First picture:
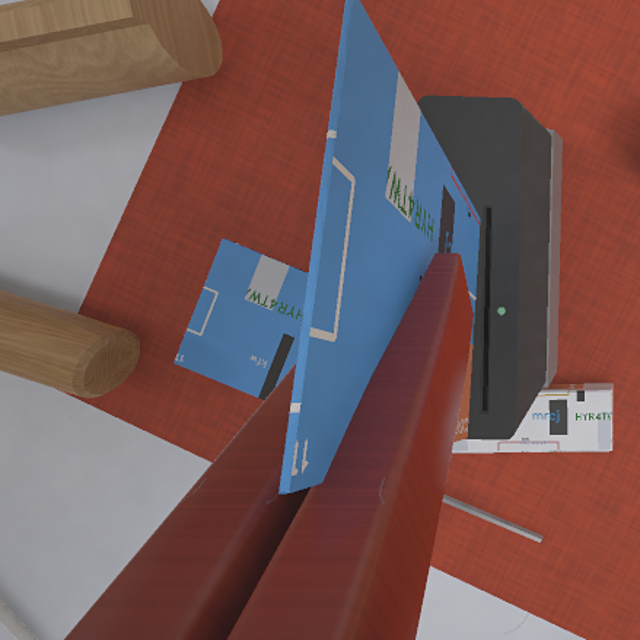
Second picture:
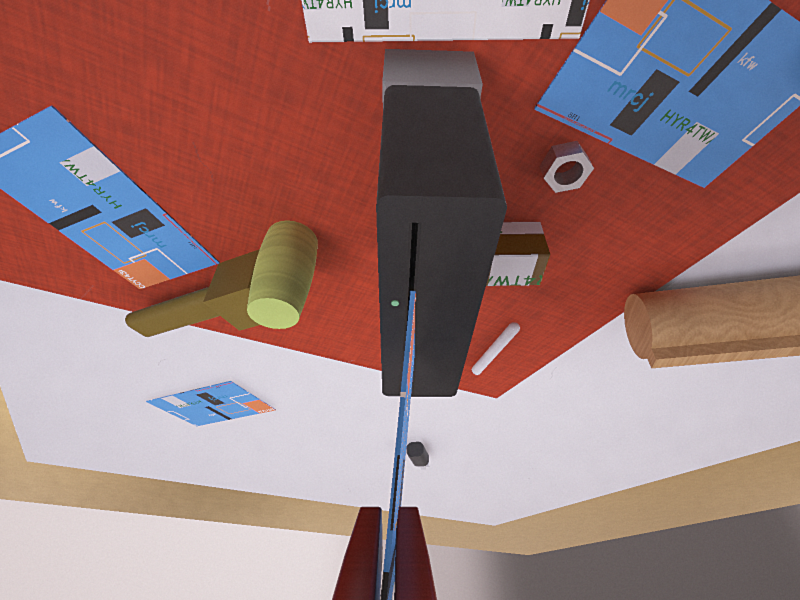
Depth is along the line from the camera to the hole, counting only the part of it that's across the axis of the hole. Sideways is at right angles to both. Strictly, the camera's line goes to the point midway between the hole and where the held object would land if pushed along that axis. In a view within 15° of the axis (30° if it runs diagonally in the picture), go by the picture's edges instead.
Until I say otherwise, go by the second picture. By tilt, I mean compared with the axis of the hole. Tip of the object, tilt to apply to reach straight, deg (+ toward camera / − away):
-17.2°

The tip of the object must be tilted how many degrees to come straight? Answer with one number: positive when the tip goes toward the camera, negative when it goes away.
-17.2°

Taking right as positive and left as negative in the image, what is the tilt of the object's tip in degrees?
5.7°

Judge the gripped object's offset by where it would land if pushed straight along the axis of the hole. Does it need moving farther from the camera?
Yes.

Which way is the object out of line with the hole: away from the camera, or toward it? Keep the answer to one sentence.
It is out of line toward the camera.
